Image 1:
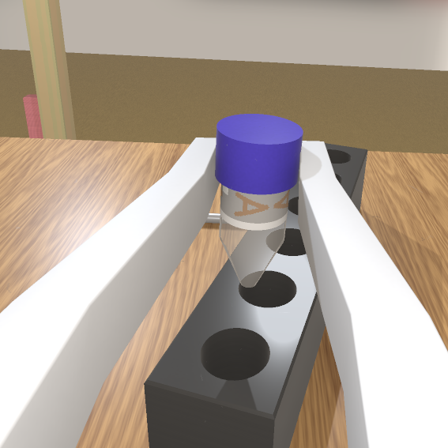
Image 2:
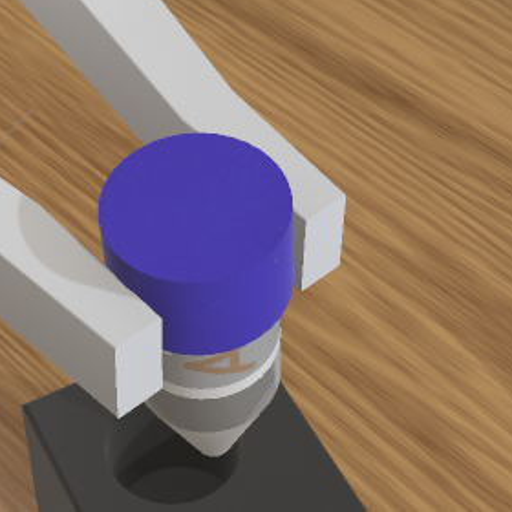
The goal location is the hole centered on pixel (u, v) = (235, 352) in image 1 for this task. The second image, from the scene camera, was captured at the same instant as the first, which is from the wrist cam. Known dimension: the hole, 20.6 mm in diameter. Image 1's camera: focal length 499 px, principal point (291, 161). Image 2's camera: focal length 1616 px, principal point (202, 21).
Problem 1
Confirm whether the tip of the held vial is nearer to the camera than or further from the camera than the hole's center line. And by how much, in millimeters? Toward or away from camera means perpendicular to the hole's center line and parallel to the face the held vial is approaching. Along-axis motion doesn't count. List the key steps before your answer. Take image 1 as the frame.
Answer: Image 1: bottom at (248, 282), hole at (235, 352)
Image 2: bottom at (213, 441), hole at (173, 443)
Let g be the gap along the axis, d the offset away from image 1's camera, and s the offset to the right in image 1
s ≈ 3.4 mm
In image 1 it looks 19.8 mm out along the axis: 0.71 g + 0.71 d - 0.01 s = 19.8
In image 2 it looks -0.1 mm out along the axis: 0.55 g - 0.61 d - 0.57 s = -0.1
Solving: g = 16.3 mm, d = 11.7 mm
Final answer: Further, 11.7 mm

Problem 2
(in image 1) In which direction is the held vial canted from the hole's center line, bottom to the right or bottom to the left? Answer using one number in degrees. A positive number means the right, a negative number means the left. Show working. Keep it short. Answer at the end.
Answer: Bottom at (248, 282)
50 mm back along its center line: (260, 129)
If it were straight, that would be at (252, 128)
The difference has a component of 7.3 px to the right
At about 3.79 px/mm, that's 7.3 / 3.79 = 1.9 mm
Its rear end leans asin(1.9 / 50) = 2° that way, so its bottom points to the left
Final answer: -2

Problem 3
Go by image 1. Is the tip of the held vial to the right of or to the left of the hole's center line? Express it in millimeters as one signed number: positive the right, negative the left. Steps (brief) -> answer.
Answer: Bottom at (248, 282), hole at (235, 352)
Gap along the axis ≈ 16.2 mm
Pushed straight in, it lands at (247, 324)
Its miss has a component of 11.1 px to the right
Scale that way ≈ 3.28 px/mm
Offset = 11.1 / 3.28 = 3.4 mm
Final answer: 3.4

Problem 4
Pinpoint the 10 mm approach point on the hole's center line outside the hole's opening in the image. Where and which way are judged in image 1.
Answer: (235, 326)

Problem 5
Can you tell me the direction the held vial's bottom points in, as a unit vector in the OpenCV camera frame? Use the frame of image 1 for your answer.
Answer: [-0.10, 0.91, 0.40]

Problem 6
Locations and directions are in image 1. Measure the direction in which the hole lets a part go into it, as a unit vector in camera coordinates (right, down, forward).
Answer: [-0.06, 0.91, 0.40]

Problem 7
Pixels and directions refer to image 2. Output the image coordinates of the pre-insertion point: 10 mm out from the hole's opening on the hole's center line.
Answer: (171, 404)

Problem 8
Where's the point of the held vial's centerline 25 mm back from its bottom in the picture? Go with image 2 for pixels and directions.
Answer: (205, 333)

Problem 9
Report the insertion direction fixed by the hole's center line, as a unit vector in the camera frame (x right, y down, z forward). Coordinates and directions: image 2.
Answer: [0.02, 0.75, 0.67]

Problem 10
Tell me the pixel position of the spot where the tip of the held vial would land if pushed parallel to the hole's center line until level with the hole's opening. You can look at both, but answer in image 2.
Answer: (215, 505)

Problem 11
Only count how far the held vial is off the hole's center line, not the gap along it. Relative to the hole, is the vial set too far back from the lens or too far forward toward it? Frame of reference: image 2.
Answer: Too far forward toward the lens, 10.8 mm.

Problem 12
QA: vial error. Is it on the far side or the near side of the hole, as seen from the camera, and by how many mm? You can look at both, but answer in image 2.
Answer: Near side, 10.8 mm

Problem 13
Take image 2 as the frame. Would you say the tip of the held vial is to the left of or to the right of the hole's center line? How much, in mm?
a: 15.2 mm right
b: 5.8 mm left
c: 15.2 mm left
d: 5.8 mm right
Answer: d

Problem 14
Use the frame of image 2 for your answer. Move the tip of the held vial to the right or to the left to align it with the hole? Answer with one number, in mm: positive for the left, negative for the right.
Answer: 5.8

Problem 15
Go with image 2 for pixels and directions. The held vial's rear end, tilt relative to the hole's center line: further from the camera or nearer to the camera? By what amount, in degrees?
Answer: Nearer, 1 degree

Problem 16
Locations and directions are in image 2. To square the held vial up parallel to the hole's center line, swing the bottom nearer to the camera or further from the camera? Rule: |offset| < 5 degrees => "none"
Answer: none
